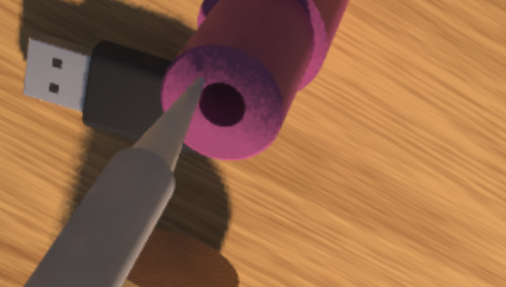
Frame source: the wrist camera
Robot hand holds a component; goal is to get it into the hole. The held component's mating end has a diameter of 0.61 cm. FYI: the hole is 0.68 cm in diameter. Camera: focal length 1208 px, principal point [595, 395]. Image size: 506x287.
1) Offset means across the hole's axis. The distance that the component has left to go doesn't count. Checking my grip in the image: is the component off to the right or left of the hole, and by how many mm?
Left, 2 mm
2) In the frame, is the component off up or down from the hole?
up
